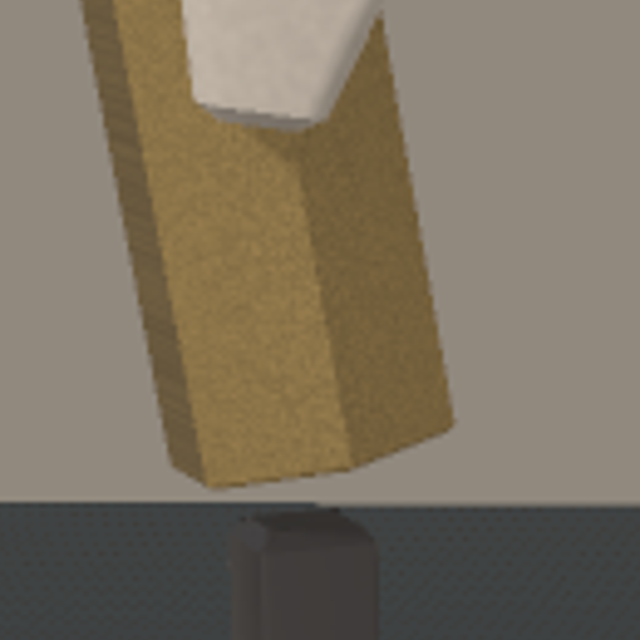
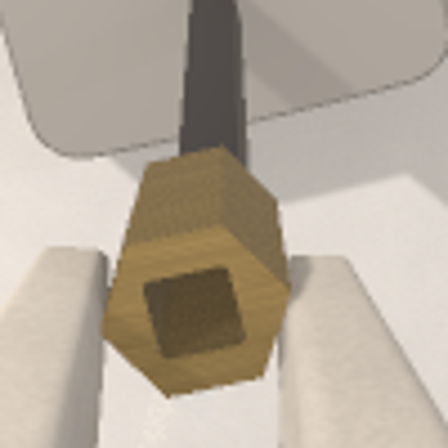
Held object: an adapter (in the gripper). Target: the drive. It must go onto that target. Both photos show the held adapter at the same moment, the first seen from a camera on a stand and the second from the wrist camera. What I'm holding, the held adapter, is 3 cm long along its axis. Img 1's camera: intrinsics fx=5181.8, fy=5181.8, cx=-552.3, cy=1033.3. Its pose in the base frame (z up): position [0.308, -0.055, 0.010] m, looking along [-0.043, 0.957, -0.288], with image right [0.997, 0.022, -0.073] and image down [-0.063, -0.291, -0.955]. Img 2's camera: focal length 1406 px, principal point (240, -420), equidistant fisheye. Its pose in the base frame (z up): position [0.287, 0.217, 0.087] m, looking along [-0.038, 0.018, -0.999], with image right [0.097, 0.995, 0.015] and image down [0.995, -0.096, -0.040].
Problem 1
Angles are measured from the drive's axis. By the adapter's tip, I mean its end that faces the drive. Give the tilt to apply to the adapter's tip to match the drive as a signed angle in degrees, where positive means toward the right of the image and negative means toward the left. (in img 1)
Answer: -9°

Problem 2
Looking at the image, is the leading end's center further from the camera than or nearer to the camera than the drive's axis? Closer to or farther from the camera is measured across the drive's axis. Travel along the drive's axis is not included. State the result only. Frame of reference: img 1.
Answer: Nearer

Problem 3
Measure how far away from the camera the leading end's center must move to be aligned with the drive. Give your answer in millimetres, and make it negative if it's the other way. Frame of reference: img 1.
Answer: +1.3

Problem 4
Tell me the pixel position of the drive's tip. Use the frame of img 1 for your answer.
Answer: (302, 520)

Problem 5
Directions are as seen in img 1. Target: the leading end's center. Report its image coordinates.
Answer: (312, 451)

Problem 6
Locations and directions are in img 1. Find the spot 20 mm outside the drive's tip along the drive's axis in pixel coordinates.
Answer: (292, 132)

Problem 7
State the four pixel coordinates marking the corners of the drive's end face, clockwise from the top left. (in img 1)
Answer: (239, 515), (337, 506), (366, 524), (267, 534)

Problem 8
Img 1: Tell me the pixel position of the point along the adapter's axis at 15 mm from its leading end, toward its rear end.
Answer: (258, 164)

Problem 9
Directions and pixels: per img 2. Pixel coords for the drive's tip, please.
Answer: (214, 196)

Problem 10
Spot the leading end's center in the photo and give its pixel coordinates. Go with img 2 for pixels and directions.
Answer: (200, 216)

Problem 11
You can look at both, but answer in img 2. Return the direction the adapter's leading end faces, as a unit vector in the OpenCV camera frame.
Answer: [-0.01, 0.19, 0.98]

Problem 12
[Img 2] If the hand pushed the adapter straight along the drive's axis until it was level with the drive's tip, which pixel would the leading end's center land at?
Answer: (201, 201)

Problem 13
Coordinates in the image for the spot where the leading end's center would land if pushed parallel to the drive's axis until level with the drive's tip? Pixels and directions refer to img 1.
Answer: (313, 524)
